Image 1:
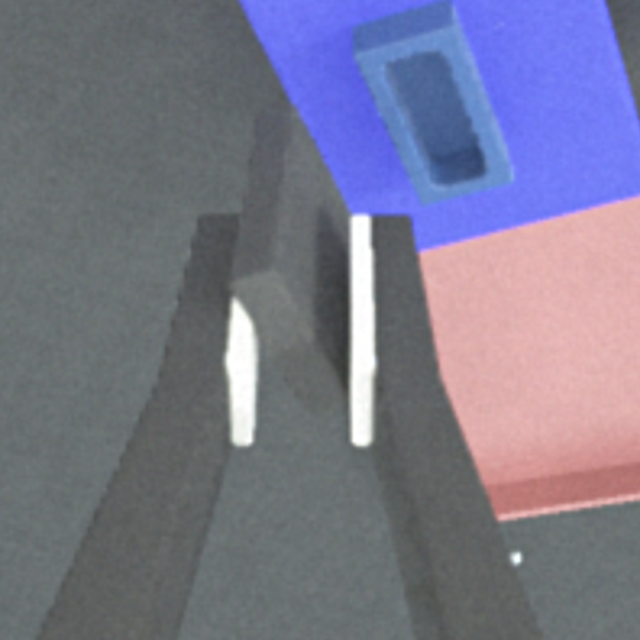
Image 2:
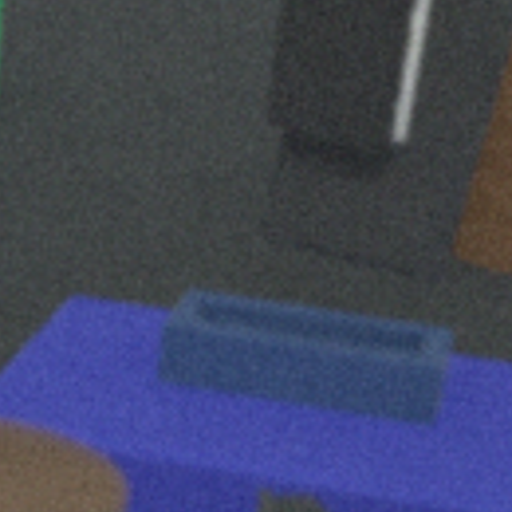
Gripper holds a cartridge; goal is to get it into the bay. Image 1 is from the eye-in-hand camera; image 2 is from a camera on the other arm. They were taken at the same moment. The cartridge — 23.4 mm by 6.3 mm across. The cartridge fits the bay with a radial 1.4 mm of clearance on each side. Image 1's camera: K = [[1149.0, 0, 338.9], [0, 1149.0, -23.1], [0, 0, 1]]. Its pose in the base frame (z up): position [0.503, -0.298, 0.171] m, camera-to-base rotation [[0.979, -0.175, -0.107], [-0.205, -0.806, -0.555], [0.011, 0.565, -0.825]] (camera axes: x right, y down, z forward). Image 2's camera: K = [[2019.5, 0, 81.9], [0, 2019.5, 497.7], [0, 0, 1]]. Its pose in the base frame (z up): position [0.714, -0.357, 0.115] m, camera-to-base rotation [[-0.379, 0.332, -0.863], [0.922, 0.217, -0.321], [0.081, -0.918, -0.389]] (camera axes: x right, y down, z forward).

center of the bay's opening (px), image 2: [310, 325]

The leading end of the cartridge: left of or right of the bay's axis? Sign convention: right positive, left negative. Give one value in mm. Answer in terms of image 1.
-19.3
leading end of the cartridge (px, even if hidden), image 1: [307, 167]
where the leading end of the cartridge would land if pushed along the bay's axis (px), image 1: [307, 150]
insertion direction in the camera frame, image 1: [-0.01, -0.57, 0.82]
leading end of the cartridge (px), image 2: [350, 254]

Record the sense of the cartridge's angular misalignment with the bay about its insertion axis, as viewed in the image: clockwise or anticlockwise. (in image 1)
anticlockwise

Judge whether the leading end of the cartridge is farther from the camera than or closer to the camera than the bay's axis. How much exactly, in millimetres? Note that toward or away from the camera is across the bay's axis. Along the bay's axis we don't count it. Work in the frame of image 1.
farther, 4.1 mm

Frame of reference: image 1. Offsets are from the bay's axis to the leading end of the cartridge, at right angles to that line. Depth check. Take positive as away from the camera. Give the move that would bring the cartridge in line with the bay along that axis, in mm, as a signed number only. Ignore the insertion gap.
-4.1

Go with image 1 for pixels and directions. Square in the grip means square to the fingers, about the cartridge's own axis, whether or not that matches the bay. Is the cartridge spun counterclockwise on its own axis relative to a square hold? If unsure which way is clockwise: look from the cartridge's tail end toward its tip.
yes
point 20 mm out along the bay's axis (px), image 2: [332, 156]
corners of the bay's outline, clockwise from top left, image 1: [379, 66], [440, 48], [491, 176], [434, 191]
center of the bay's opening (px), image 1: [437, 123]
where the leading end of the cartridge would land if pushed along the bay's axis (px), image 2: [346, 283]

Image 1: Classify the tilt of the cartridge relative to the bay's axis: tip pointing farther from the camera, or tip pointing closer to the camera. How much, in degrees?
farther, 7°

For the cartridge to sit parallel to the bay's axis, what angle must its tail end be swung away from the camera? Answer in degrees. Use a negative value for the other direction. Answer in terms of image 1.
7
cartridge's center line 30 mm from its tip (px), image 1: [294, 316]
